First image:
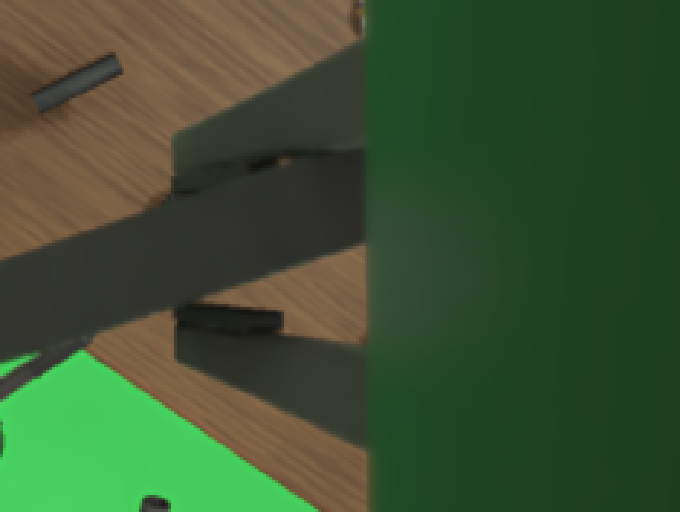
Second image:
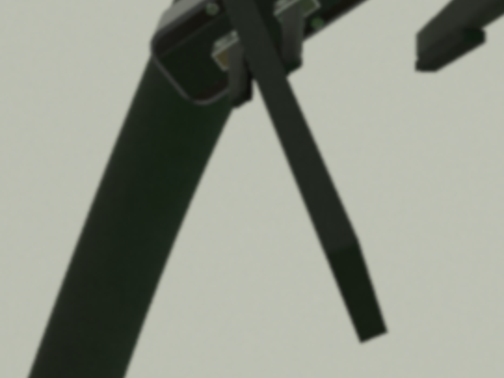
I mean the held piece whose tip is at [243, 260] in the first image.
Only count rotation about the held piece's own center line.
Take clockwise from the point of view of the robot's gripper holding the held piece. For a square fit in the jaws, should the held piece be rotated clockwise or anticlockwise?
Clockwise
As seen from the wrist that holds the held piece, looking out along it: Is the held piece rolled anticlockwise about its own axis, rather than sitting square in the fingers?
Yes
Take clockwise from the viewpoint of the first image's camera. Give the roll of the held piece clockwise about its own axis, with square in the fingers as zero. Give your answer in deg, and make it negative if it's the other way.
-18
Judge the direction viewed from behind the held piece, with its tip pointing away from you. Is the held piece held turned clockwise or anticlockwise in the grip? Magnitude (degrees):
Anticlockwise, 18 deg
